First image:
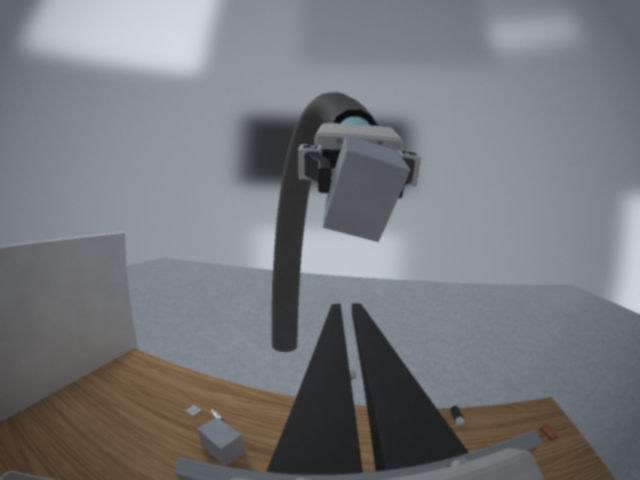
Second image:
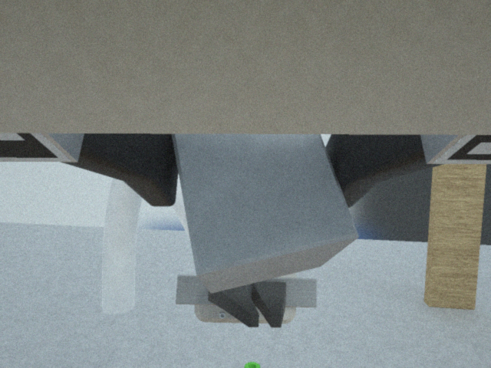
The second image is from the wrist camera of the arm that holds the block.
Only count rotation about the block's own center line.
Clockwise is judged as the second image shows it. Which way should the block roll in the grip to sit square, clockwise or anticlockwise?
Clockwise
